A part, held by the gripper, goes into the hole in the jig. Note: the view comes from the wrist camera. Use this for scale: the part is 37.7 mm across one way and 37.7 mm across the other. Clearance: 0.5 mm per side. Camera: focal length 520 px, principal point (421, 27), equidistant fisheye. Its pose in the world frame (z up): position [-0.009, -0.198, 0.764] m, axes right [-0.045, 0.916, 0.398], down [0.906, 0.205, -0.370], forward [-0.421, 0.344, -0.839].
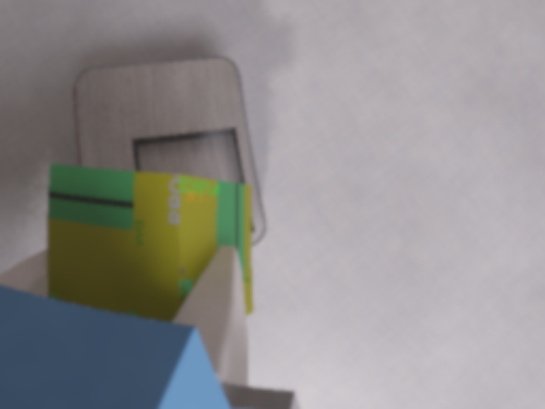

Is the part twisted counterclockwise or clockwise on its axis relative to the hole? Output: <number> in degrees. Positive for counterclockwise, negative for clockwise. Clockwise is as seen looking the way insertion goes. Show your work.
Across its leading end, its midline runs from (194, 182) to (195, 305)
Matched to the hole, that would run from (182, 183) to (206, 306)
So it's rolled about 12° clockwise
Final answer: -12
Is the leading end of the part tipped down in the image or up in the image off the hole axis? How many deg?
4° up
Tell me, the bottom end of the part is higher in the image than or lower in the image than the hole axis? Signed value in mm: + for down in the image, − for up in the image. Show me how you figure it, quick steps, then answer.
Leading end at (193, 244), hole at (191, 186)
Gap along the axis ≈ 27.0 mm
Pushed straight in, it lands at (194, 242)
Its miss has a component of 55.3 px down in the image
Scale that way ≈ 2.81 px/mm
Offset = 55.3 / 2.81 = 19.7 mm
Final answer: 19.7
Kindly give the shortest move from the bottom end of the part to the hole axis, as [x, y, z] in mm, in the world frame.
[-19.5, -3.4, 0.0]
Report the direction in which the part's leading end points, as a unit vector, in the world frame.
[-0.10, 0.42, -0.90]
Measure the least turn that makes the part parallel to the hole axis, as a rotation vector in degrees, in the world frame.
[-25, -6, 0]
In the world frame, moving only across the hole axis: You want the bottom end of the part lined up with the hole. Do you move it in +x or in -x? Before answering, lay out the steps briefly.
Move right ≈ -2.5 mm, along [-0.05, 1.00, 0.00]
Move down in the image ≈ -19.7 mm, along [1.00, 0.05, 0.00]
x: -2.5 × -0.05 + -19.7 × 1.0 = -19.6 mm
Final answer: -x
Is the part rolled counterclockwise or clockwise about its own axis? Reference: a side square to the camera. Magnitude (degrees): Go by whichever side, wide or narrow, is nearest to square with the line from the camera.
10° clockwise
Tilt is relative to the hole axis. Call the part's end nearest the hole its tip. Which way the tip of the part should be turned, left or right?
It should be turned to the left.
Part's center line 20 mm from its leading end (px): (160, 248)
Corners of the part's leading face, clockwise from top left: (142, 179), (251, 185), (253, 312), (142, 297)
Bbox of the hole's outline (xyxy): [131, 127, 255, 248]
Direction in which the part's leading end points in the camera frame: [0.03, 0.33, 0.94]
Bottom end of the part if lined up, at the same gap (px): (190, 179)
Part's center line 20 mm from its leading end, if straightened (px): (192, 246)
